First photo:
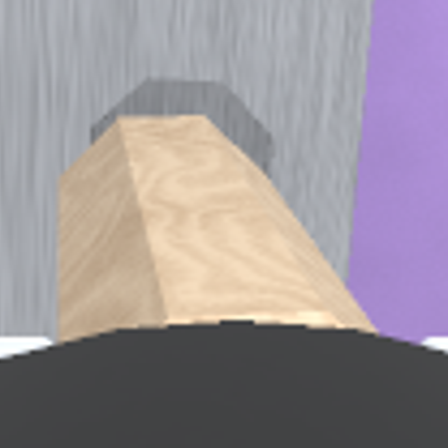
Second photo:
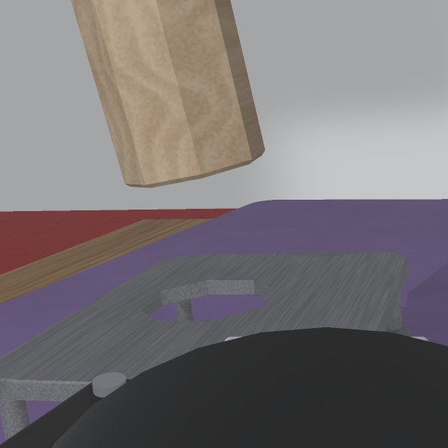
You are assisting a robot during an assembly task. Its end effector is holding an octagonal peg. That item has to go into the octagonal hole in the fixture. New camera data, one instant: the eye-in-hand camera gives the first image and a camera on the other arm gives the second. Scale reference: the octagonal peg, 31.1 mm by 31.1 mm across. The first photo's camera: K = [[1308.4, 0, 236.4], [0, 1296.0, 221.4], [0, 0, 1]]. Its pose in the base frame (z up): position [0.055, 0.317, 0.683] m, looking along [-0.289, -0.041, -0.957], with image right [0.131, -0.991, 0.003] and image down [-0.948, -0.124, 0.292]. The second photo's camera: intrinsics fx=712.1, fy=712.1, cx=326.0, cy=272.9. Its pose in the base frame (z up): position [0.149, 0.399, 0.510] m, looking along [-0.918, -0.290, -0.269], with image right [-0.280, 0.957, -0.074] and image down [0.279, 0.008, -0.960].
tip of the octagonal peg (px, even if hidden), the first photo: (162, 214)
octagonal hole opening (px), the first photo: (180, 168)
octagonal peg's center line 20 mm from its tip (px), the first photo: (173, 249)
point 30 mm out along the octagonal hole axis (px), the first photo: (173, 217)
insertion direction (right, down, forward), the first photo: [0.00, -0.29, 0.96]
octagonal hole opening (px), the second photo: (207, 298)
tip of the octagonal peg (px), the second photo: (197, 170)
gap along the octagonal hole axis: 32 mm
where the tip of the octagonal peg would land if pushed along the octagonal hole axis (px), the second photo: (213, 299)
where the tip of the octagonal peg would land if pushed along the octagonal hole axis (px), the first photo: (171, 163)

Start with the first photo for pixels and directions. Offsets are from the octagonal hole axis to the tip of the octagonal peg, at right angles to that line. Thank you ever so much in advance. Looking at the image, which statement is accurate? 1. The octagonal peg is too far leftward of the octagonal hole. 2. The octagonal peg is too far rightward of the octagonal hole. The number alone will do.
1

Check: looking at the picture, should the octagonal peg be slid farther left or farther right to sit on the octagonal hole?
Farther right

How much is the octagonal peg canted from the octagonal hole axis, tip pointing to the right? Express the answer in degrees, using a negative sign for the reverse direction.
-7

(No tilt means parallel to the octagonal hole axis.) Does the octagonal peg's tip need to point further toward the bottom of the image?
No

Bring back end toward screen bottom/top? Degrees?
Toward screen bottom, 3°
